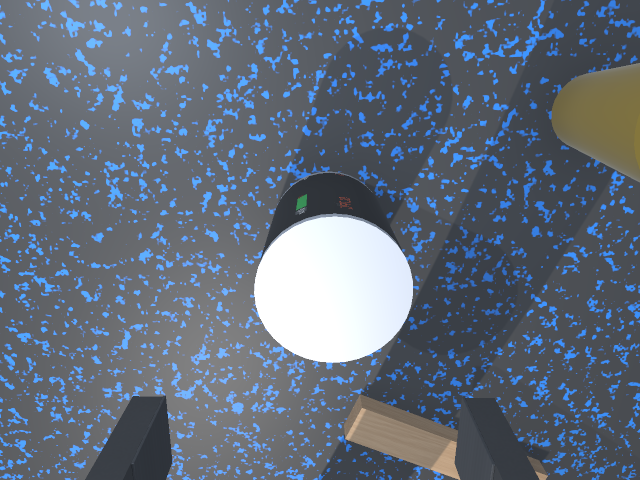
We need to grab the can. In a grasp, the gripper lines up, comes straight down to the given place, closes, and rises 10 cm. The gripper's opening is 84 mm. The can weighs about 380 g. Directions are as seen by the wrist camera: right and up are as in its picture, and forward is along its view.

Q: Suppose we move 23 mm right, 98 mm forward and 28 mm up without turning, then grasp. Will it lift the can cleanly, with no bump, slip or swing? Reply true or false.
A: false

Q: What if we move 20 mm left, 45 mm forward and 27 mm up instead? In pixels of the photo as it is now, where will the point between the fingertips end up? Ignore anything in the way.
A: (262, 313)

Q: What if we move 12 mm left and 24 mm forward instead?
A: (280, 403)
